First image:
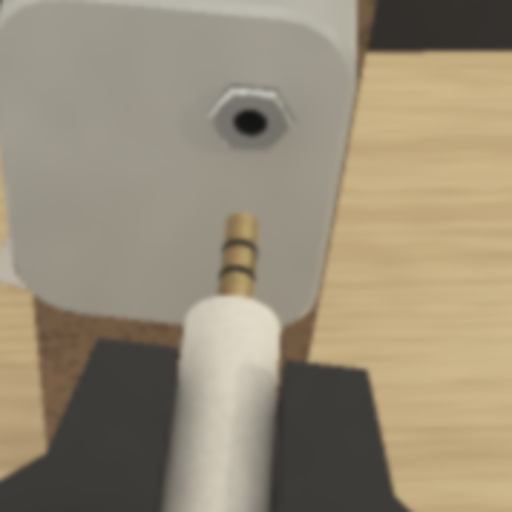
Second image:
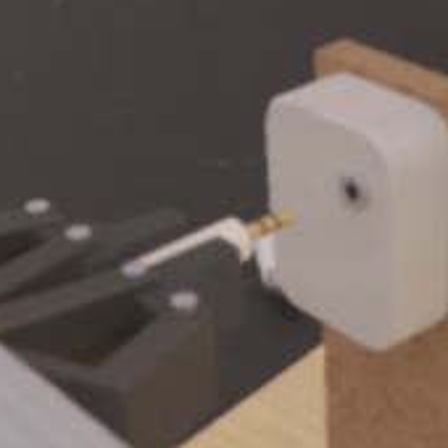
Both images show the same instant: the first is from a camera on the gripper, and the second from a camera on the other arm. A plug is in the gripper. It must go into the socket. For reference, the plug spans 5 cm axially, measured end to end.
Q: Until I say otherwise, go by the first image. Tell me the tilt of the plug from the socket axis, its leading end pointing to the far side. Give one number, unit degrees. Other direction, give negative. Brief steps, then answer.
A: If it were straight, the plug would be seen about 45° from end-on
It's seen about 45° from end-on
Its back end leans 45 - 45 = 0°
=> 0

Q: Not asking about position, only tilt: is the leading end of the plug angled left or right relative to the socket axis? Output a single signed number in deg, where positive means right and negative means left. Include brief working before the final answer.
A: Leading end at (242, 220)
30 mm back along its center line: (218, 476)
If it were straight, that would be at (216, 474)
The difference has a component of 2.6 px right
At about 12.09 px/mm, that's 2.6 / 12.09 = 0.2 mm
Its back end leans asin(0.2 / 30) = 0° that way
=> 0
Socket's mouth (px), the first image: (250, 122)
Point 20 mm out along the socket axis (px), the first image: (237, 248)
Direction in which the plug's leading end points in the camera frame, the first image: [0.11, -0.70, 0.71]
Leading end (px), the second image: (290, 214)
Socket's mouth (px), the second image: (352, 191)
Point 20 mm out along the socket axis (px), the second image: (279, 224)
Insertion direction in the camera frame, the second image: [0.79, -0.40, 0.46]
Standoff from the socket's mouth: 17.3 mm
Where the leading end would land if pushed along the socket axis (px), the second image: (352, 186)
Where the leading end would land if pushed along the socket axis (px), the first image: (253, 113)

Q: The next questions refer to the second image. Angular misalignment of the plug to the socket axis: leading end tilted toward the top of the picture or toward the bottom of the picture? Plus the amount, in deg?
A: Up, 1°

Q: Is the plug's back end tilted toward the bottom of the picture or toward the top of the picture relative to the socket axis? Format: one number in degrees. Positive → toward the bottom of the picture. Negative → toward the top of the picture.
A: 1

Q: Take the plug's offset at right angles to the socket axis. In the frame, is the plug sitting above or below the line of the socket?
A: Above
